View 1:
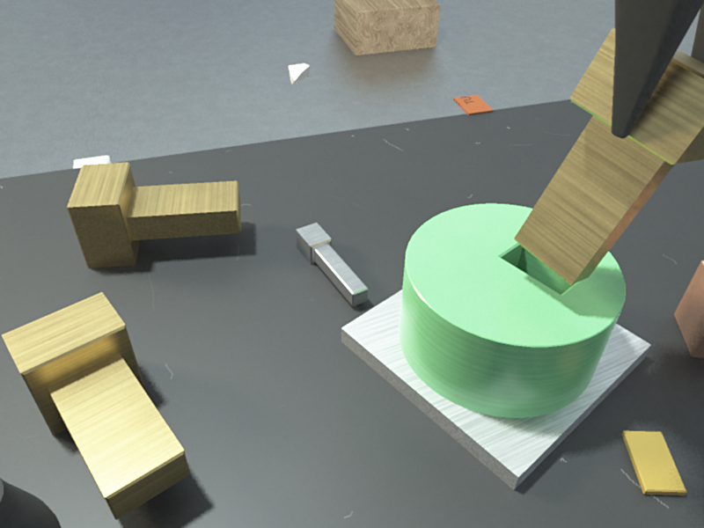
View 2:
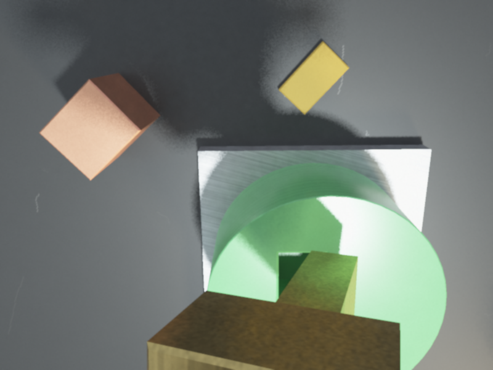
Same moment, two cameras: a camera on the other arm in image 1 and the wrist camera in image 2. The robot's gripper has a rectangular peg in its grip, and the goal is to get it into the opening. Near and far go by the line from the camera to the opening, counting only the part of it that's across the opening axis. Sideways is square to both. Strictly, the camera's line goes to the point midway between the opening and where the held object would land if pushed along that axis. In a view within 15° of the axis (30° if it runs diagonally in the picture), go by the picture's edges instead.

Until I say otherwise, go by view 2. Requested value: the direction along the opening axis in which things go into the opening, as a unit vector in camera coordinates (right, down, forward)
[0.01, -0.31, 0.95]

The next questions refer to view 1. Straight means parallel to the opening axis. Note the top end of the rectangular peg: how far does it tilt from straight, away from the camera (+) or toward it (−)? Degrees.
13°

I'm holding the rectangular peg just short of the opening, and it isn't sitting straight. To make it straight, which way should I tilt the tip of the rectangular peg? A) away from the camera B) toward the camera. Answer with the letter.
A

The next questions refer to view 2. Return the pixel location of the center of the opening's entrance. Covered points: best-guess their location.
(301, 290)

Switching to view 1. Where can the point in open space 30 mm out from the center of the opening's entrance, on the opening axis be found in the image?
(556, 214)

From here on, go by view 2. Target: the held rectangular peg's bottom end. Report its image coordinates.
(332, 293)

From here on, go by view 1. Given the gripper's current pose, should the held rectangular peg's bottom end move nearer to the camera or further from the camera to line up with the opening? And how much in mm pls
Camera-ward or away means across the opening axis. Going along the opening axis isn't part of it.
12.5 mm further

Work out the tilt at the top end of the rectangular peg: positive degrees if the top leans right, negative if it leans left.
+16°

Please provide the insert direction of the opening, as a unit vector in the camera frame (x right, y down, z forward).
[-0.02, 0.76, 0.65]

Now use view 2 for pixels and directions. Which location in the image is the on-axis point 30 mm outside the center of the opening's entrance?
(310, 336)

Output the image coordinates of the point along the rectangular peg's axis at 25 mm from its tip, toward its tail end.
(321, 321)

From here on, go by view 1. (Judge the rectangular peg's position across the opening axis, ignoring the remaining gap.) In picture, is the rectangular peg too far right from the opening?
Yes

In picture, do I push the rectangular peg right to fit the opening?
No

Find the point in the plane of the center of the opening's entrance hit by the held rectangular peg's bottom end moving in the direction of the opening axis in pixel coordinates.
(542, 283)

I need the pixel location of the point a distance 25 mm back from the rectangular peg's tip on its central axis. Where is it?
(581, 214)

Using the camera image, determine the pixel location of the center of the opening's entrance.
(541, 265)

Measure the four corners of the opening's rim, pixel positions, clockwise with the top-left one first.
(500, 256), (524, 240), (584, 275), (561, 293)

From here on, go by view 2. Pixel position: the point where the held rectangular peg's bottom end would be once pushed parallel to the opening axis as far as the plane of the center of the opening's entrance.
(326, 274)

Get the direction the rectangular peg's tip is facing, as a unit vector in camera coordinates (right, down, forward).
[0.33, -0.13, 0.93]

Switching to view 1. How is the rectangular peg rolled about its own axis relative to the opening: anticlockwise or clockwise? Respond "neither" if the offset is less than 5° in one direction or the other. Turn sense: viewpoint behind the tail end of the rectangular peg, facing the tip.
neither

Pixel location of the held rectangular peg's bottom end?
(549, 259)

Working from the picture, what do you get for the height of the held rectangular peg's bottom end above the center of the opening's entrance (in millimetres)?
14.4

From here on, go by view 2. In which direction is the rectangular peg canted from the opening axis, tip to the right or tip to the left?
Right
